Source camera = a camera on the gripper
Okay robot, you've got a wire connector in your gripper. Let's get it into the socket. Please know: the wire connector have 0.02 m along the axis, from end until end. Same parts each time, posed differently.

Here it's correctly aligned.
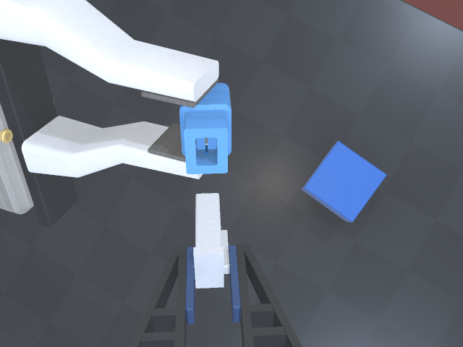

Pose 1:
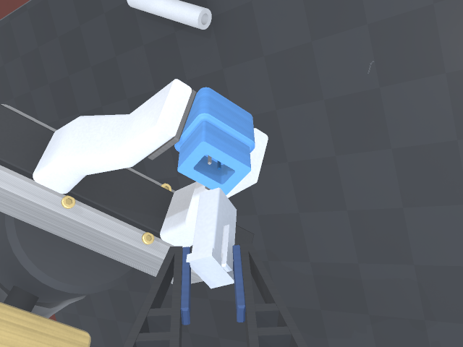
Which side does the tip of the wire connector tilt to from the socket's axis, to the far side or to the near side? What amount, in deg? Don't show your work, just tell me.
near side, 4 deg
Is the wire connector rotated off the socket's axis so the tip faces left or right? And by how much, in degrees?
right, 4 deg
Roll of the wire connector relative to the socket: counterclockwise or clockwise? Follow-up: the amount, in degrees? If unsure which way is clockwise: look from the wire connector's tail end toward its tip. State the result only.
clockwise, 26 deg
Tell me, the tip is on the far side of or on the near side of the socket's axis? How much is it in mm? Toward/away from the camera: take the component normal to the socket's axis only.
far side, 0.7 mm
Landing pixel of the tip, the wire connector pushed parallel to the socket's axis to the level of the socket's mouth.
(218, 172)

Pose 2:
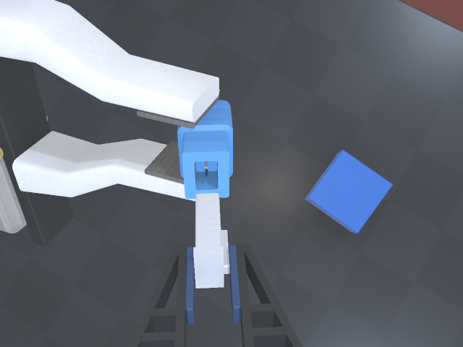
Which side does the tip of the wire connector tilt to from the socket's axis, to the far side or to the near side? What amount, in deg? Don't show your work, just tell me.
0 deg
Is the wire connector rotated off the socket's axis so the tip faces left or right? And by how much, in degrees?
0 deg
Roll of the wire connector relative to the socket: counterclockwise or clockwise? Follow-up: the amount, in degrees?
0 deg
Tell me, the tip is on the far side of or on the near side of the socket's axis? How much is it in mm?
0.0 mm
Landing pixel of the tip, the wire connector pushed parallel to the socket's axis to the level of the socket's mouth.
(207, 175)

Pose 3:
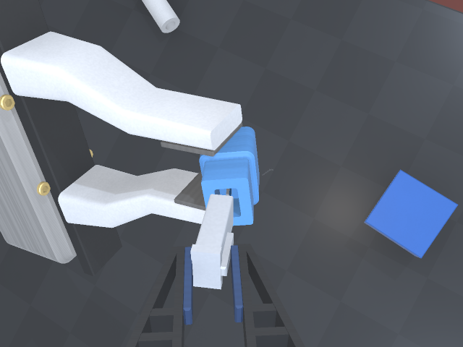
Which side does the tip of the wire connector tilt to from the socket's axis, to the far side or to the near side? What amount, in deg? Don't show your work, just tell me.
near side, 1 deg
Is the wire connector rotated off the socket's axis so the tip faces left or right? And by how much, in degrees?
right, 6 deg
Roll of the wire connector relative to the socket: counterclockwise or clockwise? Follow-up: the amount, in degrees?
clockwise, 7 deg
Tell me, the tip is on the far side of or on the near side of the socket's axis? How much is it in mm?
near side, 4.1 mm
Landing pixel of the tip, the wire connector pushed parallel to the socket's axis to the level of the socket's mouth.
(223, 190)
